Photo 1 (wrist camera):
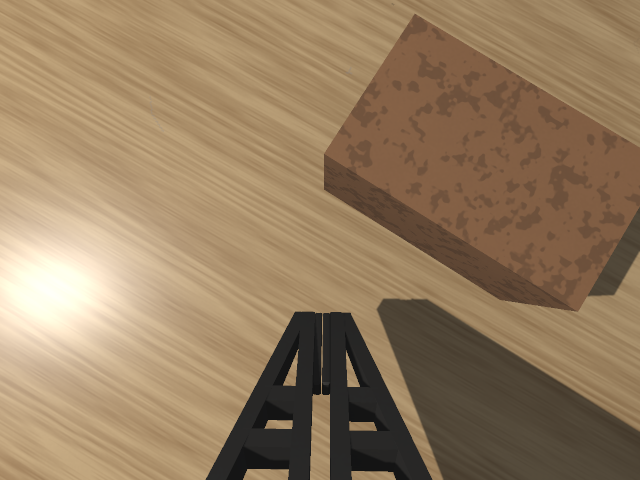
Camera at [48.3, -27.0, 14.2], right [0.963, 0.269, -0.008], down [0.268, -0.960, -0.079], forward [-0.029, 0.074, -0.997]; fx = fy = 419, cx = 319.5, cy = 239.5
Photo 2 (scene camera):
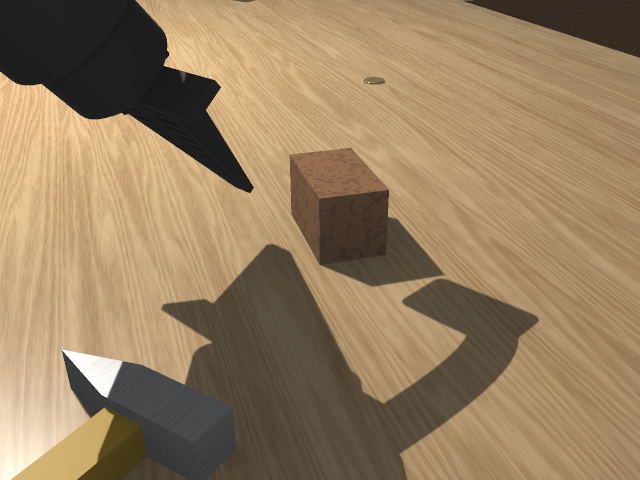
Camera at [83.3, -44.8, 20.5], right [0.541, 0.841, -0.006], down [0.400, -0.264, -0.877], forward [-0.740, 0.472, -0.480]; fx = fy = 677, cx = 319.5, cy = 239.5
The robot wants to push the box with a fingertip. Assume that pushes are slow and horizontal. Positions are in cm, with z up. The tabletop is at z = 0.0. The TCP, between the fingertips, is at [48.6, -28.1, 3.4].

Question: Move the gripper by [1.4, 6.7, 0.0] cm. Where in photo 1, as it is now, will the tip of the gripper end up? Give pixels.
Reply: [440, 89]

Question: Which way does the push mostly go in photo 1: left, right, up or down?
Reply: up

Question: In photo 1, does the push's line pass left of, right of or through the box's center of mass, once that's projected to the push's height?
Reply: Left of it

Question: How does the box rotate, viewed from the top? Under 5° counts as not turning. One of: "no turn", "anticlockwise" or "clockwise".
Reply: clockwise
